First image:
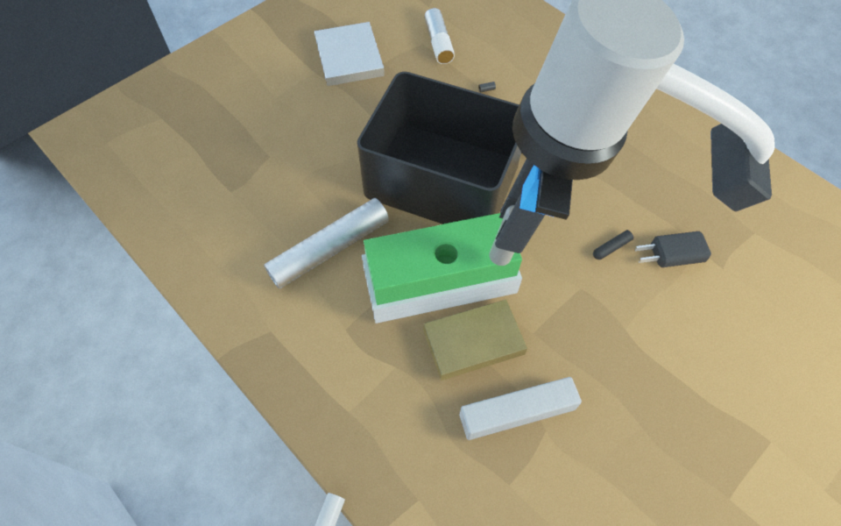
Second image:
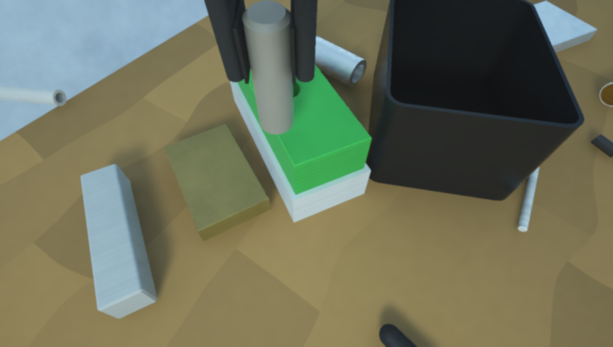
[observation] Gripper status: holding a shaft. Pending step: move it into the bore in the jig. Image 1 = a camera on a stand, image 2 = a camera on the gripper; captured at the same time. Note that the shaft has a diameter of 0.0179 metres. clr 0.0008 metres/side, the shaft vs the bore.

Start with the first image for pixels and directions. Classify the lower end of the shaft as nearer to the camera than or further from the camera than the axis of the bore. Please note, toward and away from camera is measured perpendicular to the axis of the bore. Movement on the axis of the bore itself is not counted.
nearer
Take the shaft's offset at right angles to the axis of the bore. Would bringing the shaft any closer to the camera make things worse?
Yes
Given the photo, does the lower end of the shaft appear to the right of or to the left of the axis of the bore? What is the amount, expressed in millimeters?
43 mm right
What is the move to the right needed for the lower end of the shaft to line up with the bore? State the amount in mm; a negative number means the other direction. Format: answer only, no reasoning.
-43
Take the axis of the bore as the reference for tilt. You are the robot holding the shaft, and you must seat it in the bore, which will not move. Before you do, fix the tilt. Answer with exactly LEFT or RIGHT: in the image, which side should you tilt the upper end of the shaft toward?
LEFT
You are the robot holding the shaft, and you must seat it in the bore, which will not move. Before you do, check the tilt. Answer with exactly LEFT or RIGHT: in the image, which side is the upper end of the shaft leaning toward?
RIGHT
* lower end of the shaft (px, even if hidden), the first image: (499, 257)
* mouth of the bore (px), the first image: (446, 252)
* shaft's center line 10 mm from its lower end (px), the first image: (502, 250)
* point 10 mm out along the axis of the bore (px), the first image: (446, 246)
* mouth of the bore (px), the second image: (285, 87)
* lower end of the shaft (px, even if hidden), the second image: (277, 123)
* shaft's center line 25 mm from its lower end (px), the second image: (273, 89)
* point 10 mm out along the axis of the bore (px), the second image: (284, 74)
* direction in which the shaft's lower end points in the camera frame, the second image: [-0.02, 0.49, 0.87]
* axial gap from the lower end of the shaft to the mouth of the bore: 12 mm
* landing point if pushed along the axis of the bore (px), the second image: (278, 138)
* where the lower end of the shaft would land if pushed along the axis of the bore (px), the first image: (497, 264)
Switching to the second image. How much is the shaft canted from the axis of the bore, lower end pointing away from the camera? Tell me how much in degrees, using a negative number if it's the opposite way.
+5
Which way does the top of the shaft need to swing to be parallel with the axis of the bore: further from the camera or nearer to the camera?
further
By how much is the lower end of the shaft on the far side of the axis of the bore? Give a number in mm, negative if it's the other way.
-43
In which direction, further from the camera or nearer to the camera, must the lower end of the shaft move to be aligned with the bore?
further
